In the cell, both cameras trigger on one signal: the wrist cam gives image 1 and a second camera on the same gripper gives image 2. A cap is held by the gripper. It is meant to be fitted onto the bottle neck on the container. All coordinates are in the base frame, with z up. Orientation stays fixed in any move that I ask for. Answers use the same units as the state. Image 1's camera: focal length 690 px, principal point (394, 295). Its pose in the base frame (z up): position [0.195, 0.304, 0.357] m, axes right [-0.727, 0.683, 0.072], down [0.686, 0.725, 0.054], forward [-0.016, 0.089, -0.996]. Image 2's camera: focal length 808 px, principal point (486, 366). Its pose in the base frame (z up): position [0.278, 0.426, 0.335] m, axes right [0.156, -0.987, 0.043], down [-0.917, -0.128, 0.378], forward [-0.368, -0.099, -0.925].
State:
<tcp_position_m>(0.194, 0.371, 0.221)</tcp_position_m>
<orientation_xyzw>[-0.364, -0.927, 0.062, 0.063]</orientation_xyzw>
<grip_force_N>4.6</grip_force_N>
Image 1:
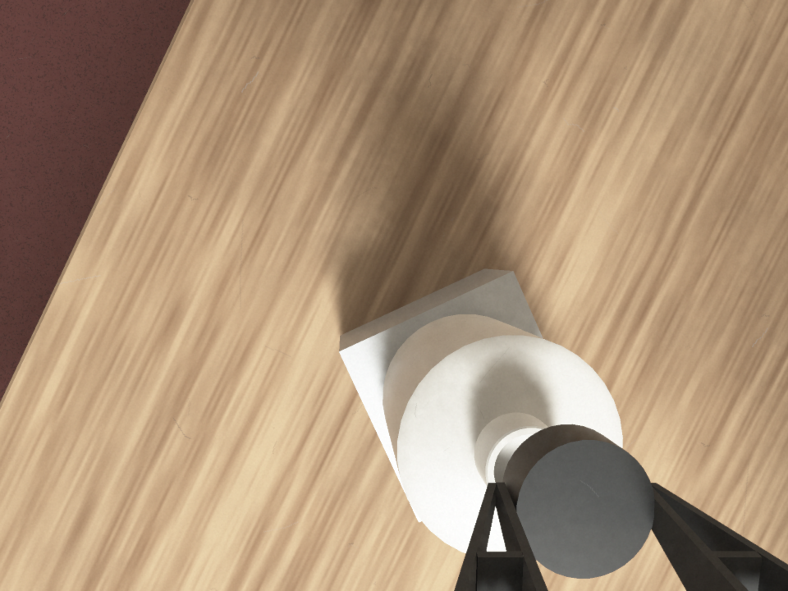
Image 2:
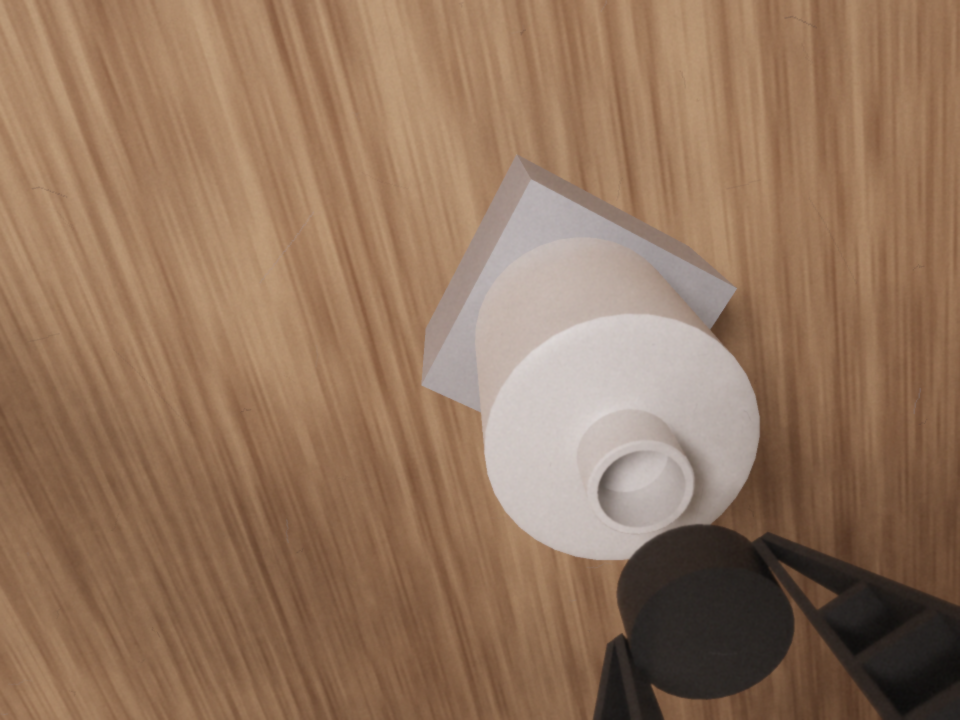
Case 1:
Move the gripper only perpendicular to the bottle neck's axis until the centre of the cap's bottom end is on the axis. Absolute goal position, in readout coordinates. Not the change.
(0.197, 0.375, 0.221)
